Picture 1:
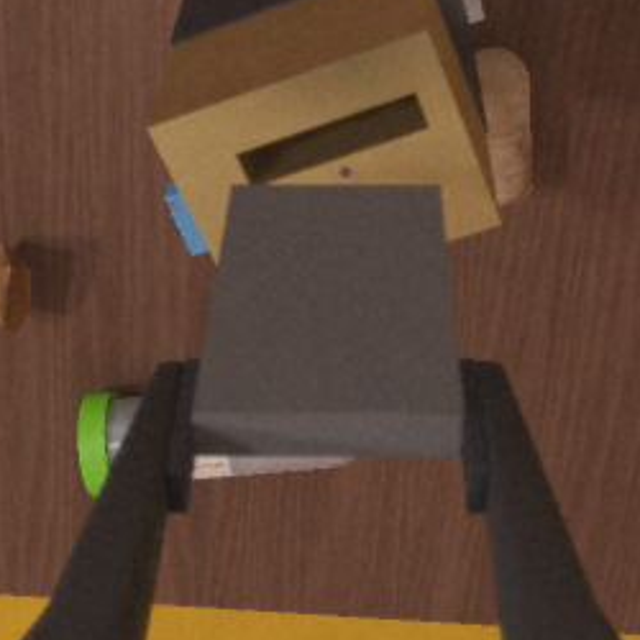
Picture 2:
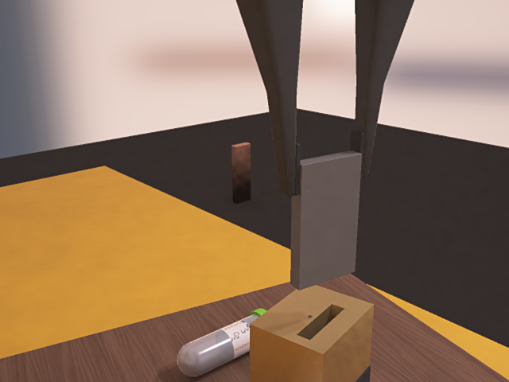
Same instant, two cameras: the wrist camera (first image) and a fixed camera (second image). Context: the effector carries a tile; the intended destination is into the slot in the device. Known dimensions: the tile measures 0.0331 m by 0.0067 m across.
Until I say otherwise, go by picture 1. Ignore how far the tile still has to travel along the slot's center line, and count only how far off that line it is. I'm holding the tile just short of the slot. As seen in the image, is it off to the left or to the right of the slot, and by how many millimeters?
To the right, 1.1 mm
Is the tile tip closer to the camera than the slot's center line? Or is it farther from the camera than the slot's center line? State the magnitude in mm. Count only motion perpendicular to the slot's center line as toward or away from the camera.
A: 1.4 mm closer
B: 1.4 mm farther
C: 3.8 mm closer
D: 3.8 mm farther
A
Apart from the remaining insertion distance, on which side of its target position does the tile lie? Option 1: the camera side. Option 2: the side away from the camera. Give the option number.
1
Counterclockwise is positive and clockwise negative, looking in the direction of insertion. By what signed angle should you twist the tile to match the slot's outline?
+21°
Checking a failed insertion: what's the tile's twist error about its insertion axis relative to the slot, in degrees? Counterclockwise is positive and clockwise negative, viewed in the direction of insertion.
-21°
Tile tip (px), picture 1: [336, 202]
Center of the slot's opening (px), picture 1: [331, 141]
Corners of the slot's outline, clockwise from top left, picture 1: [235, 154], [415, 92], [429, 127], [251, 188]
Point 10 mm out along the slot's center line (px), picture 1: [330, 168]
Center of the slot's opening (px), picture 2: [321, 321]
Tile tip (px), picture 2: [323, 278]
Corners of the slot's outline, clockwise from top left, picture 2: [296, 334], [331, 304], [344, 308], [310, 340]
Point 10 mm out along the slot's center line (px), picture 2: [322, 302]
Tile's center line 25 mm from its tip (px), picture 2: [325, 228]
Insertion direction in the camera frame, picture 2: [0.01, 0.95, 0.32]
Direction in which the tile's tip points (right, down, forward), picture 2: [0.01, 0.95, 0.32]
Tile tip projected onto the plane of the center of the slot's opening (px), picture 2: [321, 323]
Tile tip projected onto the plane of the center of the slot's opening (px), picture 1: [338, 134]
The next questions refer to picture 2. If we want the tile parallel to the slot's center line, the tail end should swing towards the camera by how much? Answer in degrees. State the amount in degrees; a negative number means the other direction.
0
